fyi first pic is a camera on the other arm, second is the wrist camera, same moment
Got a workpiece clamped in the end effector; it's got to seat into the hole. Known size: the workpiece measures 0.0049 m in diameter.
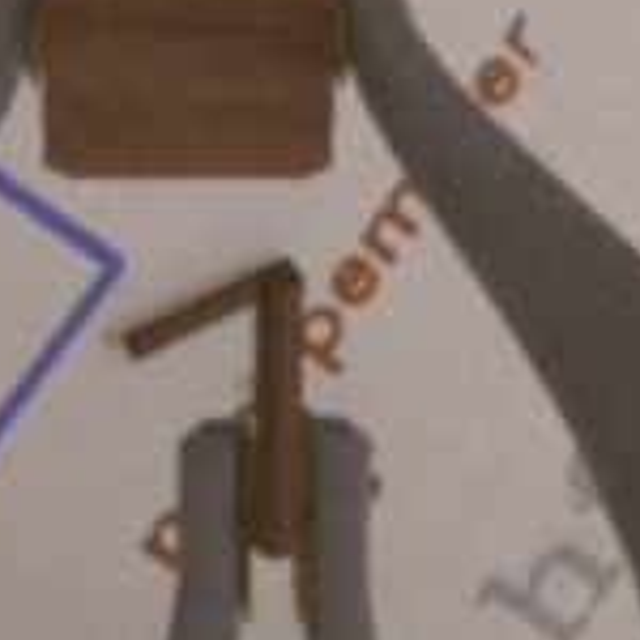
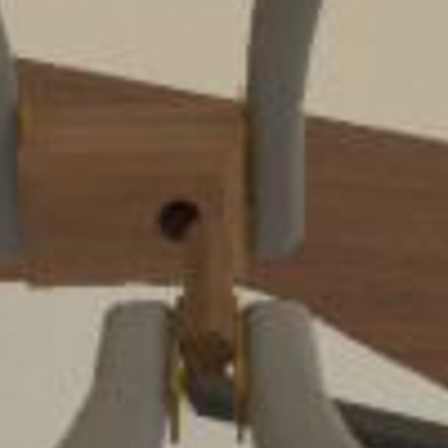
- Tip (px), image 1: [279, 273]
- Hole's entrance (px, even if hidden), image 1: [245, 152]
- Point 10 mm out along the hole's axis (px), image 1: [244, 246]
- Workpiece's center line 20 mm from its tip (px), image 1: [276, 452]
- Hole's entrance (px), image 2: [179, 221]
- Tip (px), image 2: [207, 236]
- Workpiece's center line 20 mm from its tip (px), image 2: [207, 305]
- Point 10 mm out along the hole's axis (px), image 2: [177, 250]
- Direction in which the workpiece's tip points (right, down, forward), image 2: [0.01, -0.32, 0.95]
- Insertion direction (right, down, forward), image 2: [0.01, -0.32, 0.95]
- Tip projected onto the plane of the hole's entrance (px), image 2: [207, 203]
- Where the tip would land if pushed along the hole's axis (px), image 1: [281, 162]
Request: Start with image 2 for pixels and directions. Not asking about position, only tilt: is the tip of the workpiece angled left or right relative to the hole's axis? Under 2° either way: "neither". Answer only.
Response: neither
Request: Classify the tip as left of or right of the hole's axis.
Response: Right
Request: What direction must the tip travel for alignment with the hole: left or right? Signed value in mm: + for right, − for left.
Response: -3.2
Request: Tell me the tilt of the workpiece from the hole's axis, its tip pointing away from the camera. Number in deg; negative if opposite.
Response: 0.0
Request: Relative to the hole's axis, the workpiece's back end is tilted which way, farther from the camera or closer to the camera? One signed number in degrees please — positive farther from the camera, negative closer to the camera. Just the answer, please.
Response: 0.0
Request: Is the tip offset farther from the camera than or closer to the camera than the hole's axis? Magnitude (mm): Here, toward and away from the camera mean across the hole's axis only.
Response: 2.3 mm closer
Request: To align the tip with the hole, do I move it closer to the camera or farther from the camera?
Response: Farther
